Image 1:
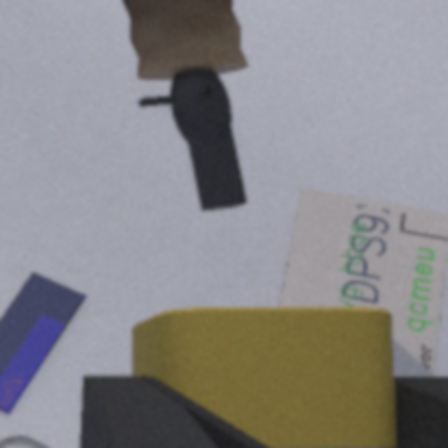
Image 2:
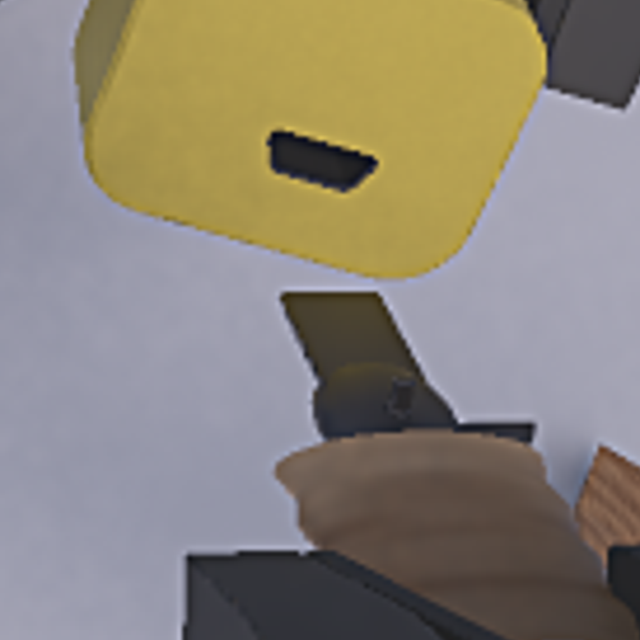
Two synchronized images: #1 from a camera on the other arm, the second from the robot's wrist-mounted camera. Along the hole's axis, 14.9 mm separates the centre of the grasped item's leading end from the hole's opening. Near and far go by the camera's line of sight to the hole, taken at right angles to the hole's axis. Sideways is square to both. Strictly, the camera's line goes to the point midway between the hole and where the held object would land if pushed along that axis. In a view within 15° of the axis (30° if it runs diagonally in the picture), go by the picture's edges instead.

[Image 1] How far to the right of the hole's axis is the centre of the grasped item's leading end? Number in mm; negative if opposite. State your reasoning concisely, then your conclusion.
Leading end at [221, 208], hole at [232, 321]
Gap along the axis ≈ 14.9 mm
Pushed straight in, it lands at [224, 324]
Its miss has a component of 7.8 px left
Scale that way ≈ 8.35 px/mm
Offset = 7.8 / 8.35 = 0.9 mm
Answer: -0.9
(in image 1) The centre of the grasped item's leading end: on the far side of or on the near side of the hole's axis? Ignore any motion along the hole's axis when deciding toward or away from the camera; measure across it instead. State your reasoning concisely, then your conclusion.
Image 1: leading end at [221, 208], hole at [232, 321]
Image 2: leading end at [326, 304], hole at [317, 162]
Let g be the gap along the axis, d the offset away from image 1's camera, and s the offset to the right in image 1
s ≈ -0.9 mm
In image 1 it looks 14.5 mm out along the axis: 0.99 g - 0.12 d = 14.5
In image 2 it looks -1.8 mm across the axis (right is positive): -0.82 d - 0.58 s = -1.8
Solving: g = 15.0 mm, d = 2.8 mm
Answer: Far side
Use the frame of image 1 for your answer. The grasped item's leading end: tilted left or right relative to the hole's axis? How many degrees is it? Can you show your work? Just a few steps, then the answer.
Leading end at [221, 208]
20 mm back along its center line: [190, 57]
If it were straight, that would be at [218, 54]
The difference has a component of 27.5 px left
At about 8.14 px/mm, that's 27.5 / 8.14 = 3.4 mm
Its tail end leans asin(3.4 / 20) = 10° that way, so its leading end points right
Answer: Right, 10°
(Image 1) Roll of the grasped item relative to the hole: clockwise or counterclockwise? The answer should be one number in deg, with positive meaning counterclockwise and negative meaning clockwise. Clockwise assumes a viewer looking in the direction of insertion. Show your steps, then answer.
Across its leading end, its midline runs from [199, 210] to [243, 205]
Matched to the hole, that would run from [197, 212] to [246, 203]
So it's rolled about 14° counterclockwise
Answer: 14
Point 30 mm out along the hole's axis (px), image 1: [226, 84]
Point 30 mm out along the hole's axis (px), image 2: [377, 382]
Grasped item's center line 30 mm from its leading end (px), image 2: [472, 591]
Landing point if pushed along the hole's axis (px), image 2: [300, 201]
